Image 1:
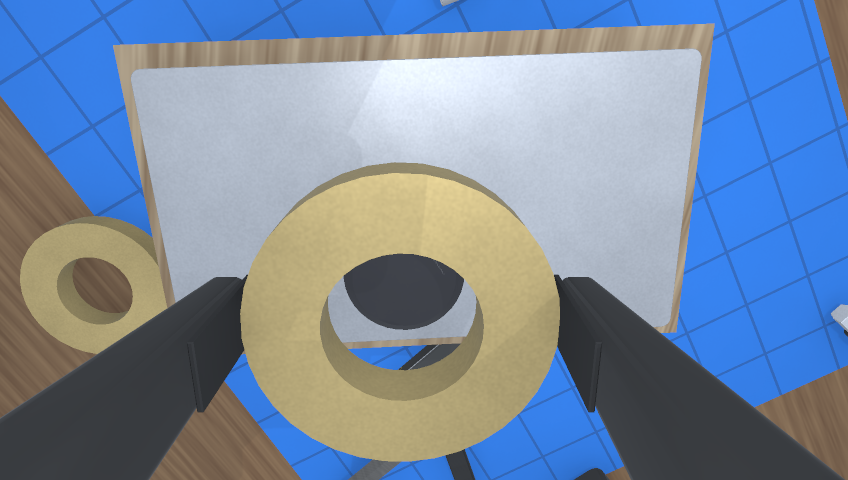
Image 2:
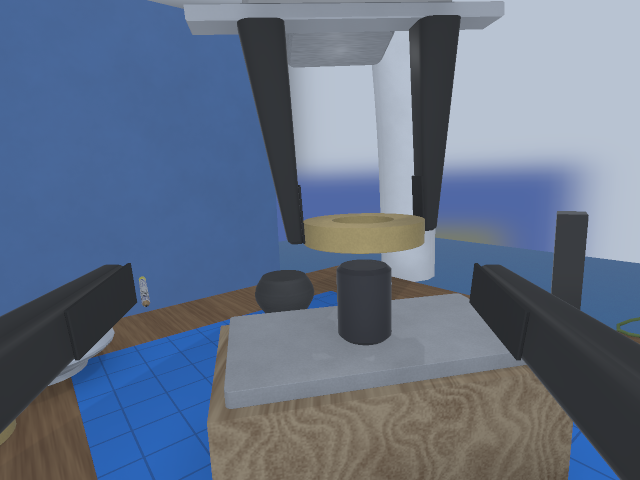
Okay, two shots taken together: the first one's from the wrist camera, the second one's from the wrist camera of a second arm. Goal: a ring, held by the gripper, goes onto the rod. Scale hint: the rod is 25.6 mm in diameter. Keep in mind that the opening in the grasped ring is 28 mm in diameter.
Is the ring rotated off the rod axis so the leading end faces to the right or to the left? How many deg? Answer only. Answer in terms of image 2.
Left, 0.1°
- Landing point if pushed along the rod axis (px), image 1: [402, 282]
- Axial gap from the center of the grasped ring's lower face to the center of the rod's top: 11.2 mm
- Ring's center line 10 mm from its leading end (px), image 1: [402, 330]
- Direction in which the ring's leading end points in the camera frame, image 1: [-0.04, -0.31, 0.95]
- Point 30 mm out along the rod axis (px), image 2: [362, 200]
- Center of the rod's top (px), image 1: [404, 279]
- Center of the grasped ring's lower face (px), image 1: [402, 305]
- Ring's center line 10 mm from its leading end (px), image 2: [362, 219]
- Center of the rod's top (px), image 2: [363, 264]
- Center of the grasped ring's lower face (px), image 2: [363, 241]

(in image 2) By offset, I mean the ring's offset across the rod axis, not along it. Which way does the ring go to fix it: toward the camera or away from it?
Away from the camera, 0.8 mm.

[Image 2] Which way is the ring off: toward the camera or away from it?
Toward the camera, 0.8 mm.
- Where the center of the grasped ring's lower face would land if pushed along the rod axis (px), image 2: [363, 265]
